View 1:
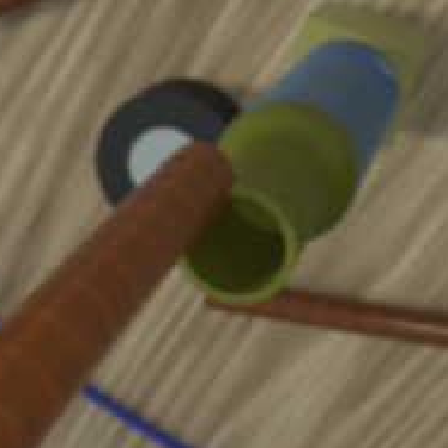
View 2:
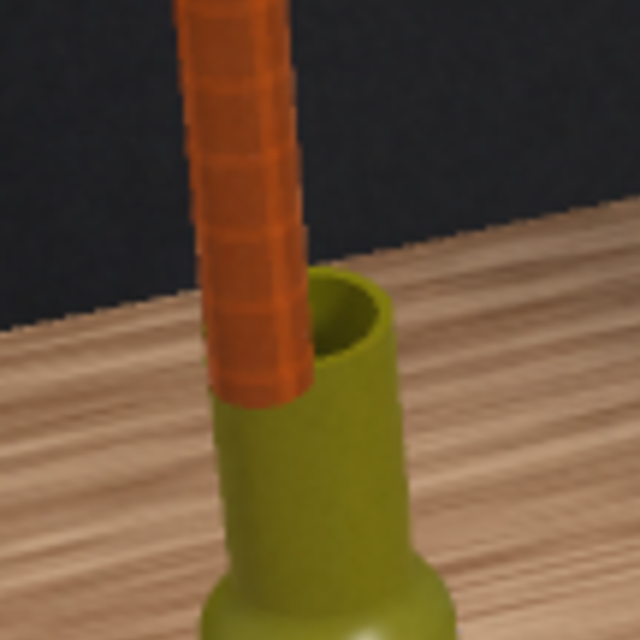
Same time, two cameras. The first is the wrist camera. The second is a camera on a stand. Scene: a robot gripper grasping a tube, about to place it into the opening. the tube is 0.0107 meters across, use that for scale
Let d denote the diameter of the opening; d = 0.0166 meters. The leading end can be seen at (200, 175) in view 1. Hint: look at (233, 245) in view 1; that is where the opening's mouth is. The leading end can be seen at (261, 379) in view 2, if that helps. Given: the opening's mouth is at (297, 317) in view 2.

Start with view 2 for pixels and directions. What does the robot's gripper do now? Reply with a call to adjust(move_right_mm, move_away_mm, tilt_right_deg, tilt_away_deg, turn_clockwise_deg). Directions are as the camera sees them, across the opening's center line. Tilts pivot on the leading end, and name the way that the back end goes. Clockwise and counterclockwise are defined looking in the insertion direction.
adjust(4.2, 11.3, -1, -1, 0)
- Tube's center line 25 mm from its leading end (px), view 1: (148, 233)
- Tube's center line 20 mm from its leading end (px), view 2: (247, 206)
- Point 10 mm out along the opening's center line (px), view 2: (289, 234)
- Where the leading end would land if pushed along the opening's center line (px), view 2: (261, 381)
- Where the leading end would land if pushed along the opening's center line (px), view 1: (200, 175)
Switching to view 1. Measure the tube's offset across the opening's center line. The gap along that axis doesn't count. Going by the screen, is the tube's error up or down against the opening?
The error is up on the screen.
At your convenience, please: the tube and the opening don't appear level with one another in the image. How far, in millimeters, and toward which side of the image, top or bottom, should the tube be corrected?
Toward the bottom, 11.2 mm
